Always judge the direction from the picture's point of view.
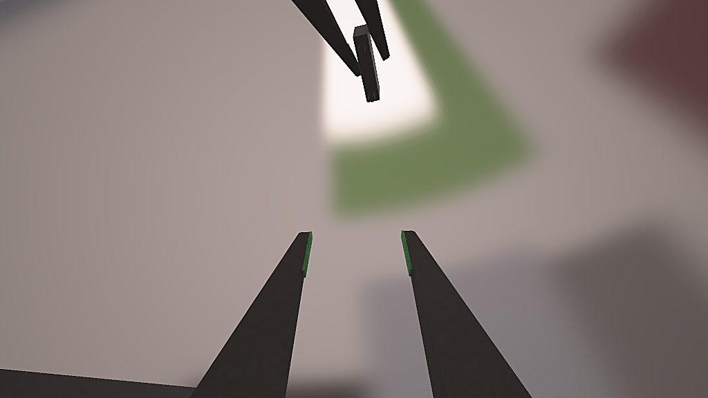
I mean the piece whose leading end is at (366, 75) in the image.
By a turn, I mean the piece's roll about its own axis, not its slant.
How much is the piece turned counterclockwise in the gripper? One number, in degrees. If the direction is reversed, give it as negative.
-19
